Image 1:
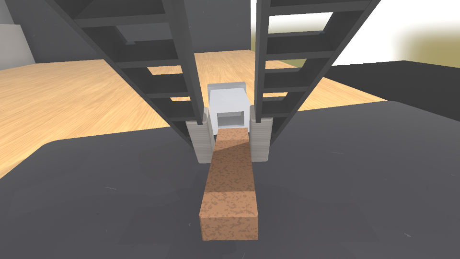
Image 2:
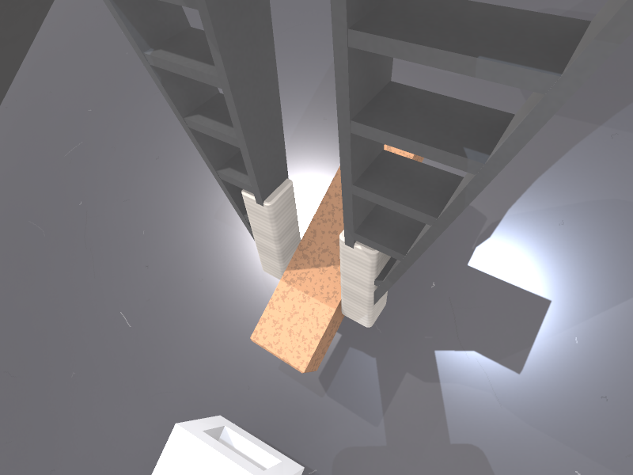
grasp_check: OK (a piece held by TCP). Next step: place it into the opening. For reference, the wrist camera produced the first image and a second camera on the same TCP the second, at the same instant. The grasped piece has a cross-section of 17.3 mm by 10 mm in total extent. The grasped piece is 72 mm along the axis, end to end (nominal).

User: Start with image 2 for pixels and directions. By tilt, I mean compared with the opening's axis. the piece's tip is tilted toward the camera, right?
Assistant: no

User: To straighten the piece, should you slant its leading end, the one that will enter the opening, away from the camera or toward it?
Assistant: toward

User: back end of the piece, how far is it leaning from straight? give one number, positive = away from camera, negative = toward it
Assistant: -5°

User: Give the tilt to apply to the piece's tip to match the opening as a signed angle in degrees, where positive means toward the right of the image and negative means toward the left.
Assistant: +4°

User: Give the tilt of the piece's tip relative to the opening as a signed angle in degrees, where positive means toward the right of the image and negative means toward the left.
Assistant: -4°

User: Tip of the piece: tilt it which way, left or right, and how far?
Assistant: 4° to the right
